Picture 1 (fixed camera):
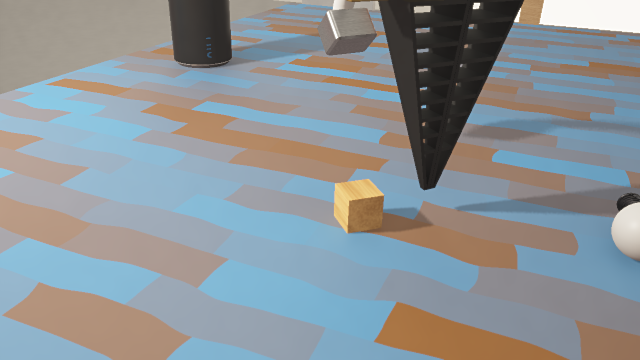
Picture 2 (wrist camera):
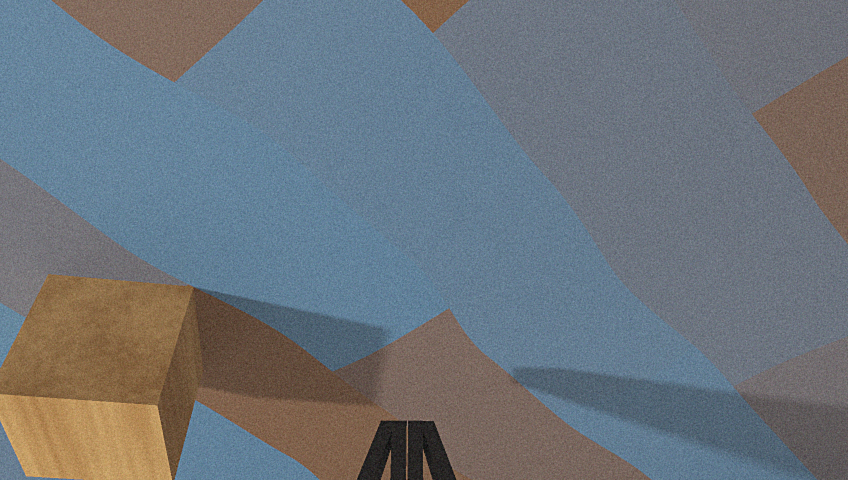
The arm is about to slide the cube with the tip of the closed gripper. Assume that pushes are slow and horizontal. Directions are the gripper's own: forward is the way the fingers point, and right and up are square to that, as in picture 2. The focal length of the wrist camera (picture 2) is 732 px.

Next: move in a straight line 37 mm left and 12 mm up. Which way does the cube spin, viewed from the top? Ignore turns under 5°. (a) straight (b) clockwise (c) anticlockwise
c

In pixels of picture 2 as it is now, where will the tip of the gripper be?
(138, 378)
